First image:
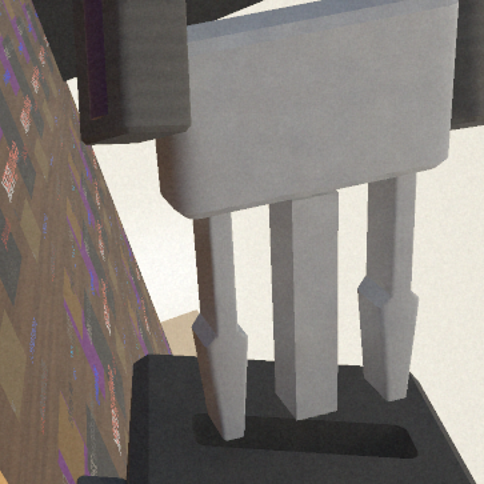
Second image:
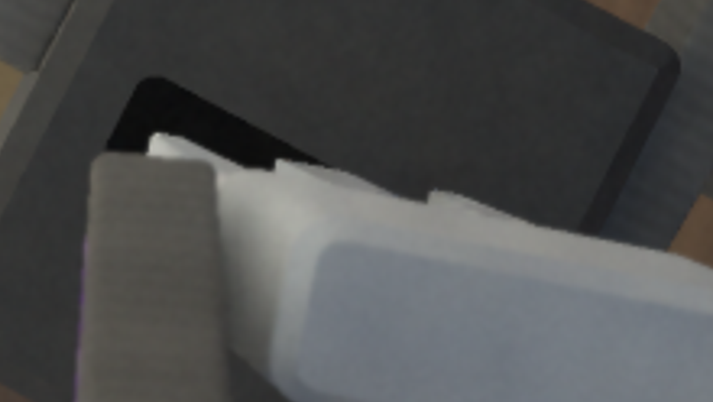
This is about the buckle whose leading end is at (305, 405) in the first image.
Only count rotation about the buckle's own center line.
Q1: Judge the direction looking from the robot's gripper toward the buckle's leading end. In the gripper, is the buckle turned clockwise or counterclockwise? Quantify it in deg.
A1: 9 degrees clockwise
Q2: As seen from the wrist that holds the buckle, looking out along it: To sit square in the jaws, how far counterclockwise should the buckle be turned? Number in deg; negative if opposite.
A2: 9
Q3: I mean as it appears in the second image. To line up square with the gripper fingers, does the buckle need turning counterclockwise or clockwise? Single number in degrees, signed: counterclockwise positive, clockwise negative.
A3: 9
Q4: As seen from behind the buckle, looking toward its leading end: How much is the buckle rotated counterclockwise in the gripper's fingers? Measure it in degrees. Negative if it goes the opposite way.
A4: -9
